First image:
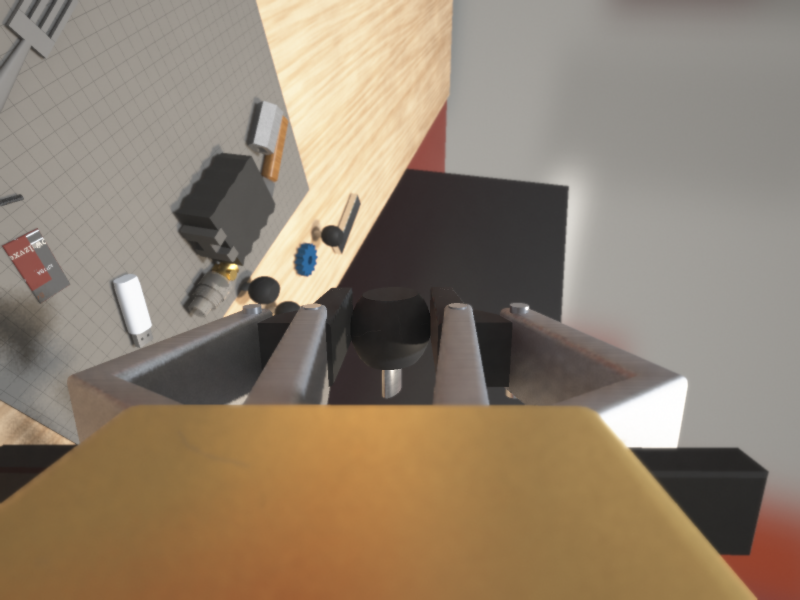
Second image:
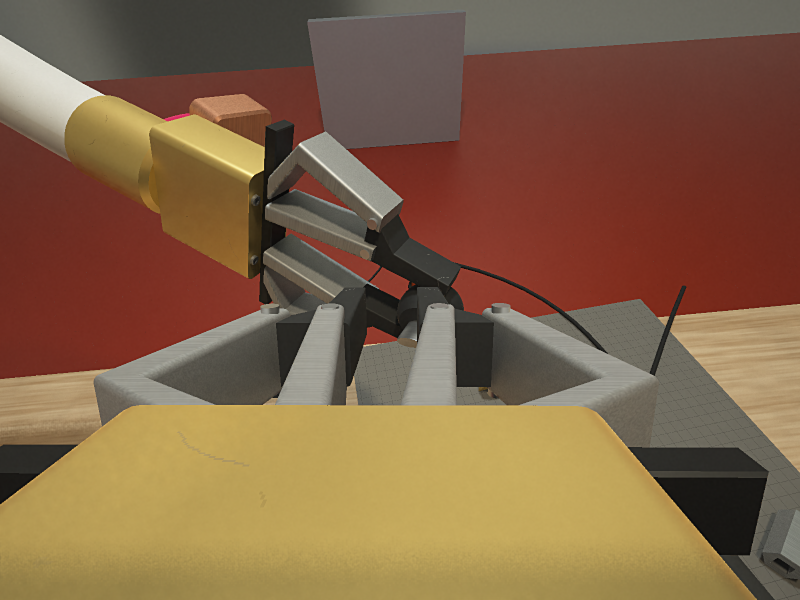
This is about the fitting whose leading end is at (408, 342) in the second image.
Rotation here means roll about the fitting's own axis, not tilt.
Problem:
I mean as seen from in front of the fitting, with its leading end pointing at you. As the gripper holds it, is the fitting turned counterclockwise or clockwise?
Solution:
Counterclockwise
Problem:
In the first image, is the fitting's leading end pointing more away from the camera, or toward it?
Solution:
Away
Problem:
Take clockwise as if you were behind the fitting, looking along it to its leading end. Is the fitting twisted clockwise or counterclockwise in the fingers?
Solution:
Clockwise
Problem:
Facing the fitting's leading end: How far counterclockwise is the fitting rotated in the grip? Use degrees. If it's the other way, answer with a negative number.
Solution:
24
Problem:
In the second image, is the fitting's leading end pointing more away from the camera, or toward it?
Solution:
Toward
